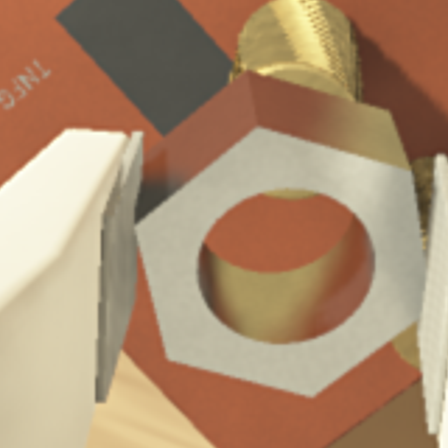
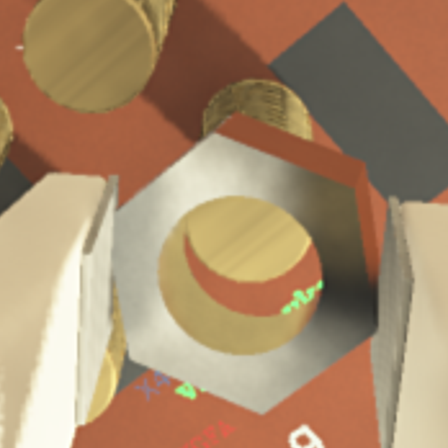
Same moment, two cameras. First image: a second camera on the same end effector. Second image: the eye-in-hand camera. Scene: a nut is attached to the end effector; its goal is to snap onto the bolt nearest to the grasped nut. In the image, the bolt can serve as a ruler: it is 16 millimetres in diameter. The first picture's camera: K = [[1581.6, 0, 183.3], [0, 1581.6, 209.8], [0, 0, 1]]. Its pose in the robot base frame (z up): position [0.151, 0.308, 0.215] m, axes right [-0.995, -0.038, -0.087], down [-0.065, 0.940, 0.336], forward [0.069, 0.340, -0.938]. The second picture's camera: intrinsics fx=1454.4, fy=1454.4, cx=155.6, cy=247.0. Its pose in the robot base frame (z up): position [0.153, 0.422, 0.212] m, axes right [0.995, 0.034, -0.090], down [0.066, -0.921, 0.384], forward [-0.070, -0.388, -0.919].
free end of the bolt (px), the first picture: [291, 133]
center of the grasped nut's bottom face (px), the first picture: [273, 201]
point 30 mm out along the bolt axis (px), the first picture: [283, 231]
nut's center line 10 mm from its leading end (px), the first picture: [282, 249]
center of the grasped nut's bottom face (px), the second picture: [258, 243]
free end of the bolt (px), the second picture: [248, 224]
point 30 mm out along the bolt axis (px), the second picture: [239, 335]
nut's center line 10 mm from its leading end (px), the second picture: [244, 267]
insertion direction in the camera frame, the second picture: [0.09, -0.38, 0.92]
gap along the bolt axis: 13.3 mm
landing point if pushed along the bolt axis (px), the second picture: [261, 200]
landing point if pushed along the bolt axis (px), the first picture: [277, 160]
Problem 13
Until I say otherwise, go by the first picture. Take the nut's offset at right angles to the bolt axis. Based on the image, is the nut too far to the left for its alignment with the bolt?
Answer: Yes
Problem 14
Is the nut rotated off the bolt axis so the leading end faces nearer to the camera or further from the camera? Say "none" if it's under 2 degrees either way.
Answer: nearer
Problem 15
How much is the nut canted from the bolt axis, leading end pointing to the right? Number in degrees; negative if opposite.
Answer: -8
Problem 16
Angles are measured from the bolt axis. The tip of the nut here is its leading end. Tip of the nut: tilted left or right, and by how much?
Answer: Left by 8°
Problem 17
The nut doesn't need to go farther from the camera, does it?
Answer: No, it doesn't.
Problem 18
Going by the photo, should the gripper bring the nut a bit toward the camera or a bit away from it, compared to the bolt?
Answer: A bit toward the camera, 3.2 mm.
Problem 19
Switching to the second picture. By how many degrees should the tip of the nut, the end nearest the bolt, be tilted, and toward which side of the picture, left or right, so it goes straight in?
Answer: 7° to the left
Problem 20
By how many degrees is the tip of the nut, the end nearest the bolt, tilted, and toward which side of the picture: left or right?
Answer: 7° to the right
